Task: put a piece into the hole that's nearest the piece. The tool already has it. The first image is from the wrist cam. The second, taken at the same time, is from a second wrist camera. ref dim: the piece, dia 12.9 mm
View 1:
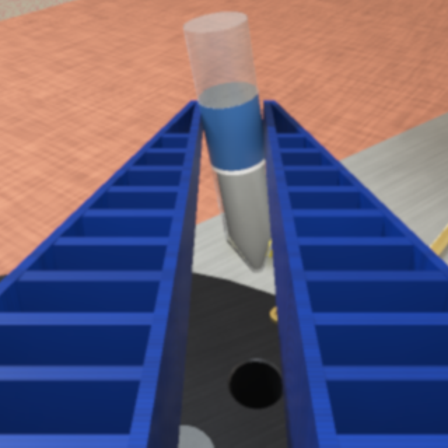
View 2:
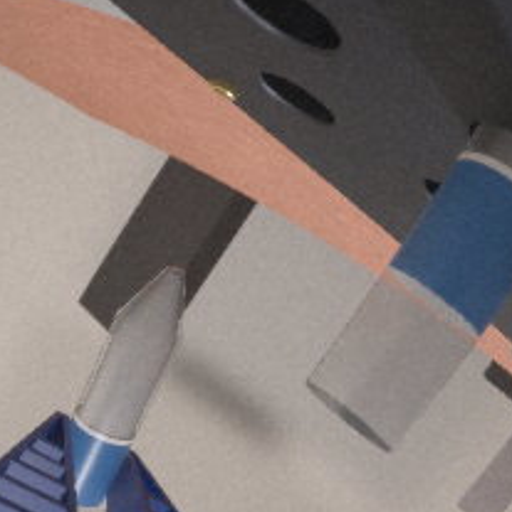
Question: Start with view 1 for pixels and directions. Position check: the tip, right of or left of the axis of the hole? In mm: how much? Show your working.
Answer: Tip at (257, 268), hole at (256, 382)
Gap along the axis ≈ 36.3 mm
Pushed straight in, it lands at (255, 368)
Its miss has a component of 1.1 px left
Scale that way ≈ 3.63 px/mm
Offset = 1.1 / 3.63 = 0.3 mm
So: left, 0.3 mm
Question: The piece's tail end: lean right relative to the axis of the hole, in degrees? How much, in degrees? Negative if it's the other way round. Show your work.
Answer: Tip at (257, 268)
50 mm back along its center line: (226, 86)
If it were straight, that would be at (260, 85)
The difference has a component of 34.6 px left
At about 4.76 px/mm, that's 34.6 / 4.76 = 7.3 mm
Its tail end leans asin(7.3 / 50) = 8° that way, so its tip points right
So: -8
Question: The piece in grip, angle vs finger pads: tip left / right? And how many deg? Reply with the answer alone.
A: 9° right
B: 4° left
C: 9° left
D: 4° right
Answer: A
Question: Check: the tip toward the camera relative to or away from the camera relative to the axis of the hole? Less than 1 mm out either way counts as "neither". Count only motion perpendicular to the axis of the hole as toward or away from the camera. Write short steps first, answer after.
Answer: View 1: tip at (257, 268), hole at (256, 382)
View 2: tip at (177, 269), hole at (296, 99)
Let g be the gap along the axis, d the offset away from view 1's camera, and s the offset to the right in view 1
s ≈ -0.3 mm
In view 1 it looks 25.5 mm out along the axis: 0.6 g + 0.8 d = 25.5
In view 2 it looks 36.2 mm out along the axis: 0.96 g + 0.25 d - 0.07 s = 36.2
Solving: g = 36.5 mm, d = 4.5 mm
So: away
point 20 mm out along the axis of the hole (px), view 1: (257, 329)
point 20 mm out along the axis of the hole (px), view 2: (233, 194)
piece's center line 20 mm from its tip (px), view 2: (131, 366)
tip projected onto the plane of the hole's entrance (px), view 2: (288, 101)
